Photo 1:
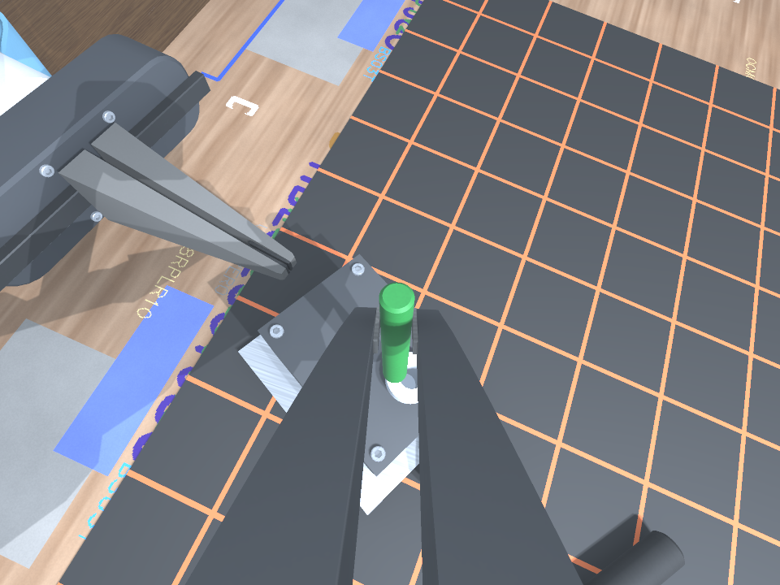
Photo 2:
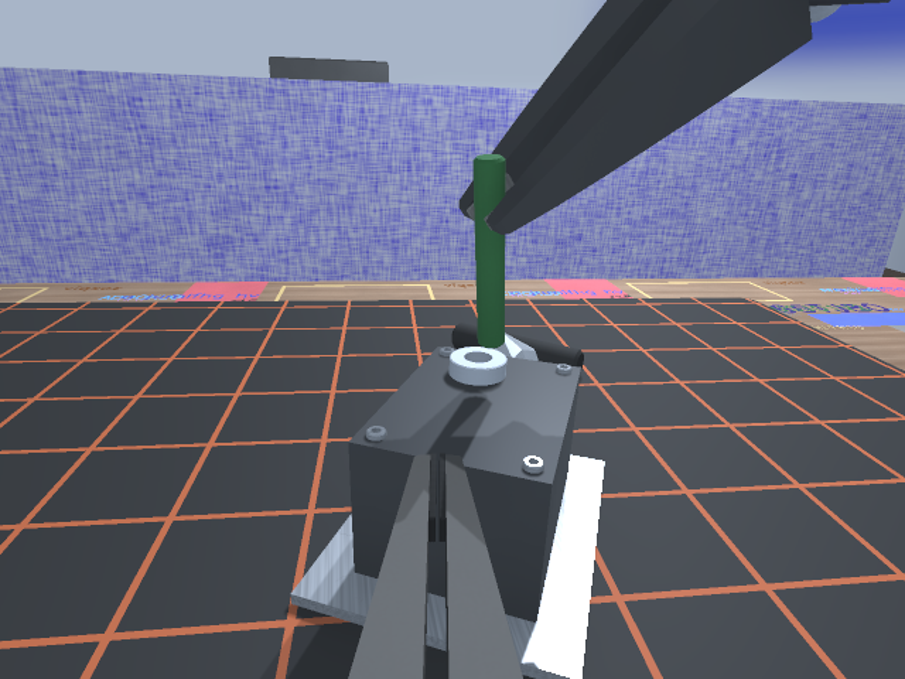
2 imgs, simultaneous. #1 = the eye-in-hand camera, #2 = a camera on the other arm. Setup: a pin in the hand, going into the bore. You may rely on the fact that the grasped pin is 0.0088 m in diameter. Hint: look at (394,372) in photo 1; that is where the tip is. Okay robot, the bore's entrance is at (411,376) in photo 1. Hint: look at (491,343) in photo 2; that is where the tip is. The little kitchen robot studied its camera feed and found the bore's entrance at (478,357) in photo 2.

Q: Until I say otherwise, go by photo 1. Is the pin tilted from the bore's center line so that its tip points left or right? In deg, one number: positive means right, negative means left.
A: 6

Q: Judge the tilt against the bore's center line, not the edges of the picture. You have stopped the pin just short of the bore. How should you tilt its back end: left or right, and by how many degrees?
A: Right, 6°

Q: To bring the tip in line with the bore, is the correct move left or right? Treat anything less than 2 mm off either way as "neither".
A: Right

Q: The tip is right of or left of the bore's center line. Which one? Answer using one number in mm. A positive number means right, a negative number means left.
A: -7.3

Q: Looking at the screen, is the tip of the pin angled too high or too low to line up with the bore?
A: Too low

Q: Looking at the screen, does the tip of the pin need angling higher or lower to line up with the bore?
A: Higher

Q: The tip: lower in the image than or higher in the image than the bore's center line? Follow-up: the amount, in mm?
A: 0.1 mm higher
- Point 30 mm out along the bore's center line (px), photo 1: (425,360)
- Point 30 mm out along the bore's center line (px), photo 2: (482,270)
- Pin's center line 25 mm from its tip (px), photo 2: (490,271)
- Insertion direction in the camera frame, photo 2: [-0.03, 0.93, 0.36]
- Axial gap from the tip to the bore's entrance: 7.7 mm
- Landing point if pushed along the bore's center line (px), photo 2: (490,365)
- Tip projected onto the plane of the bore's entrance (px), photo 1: (392,375)

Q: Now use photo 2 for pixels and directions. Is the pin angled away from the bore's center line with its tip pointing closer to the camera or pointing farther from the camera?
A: Farther

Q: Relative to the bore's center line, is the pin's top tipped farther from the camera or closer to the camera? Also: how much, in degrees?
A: 9° closer

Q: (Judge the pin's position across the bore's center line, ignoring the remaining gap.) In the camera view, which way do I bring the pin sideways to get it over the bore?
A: To the left
